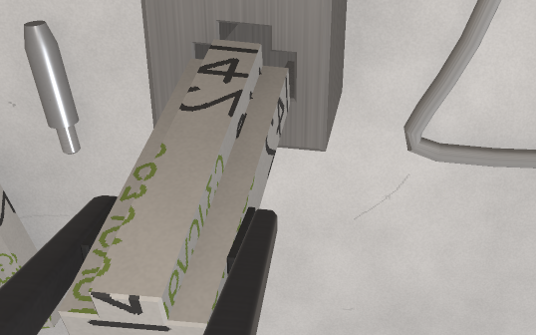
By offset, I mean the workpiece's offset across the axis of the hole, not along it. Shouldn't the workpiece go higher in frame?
Yes

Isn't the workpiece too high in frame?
No

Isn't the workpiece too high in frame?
No

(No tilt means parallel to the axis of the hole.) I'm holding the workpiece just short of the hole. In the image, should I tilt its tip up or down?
Down

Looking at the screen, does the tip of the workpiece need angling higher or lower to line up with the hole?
Lower

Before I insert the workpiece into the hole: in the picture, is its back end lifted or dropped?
Dropped
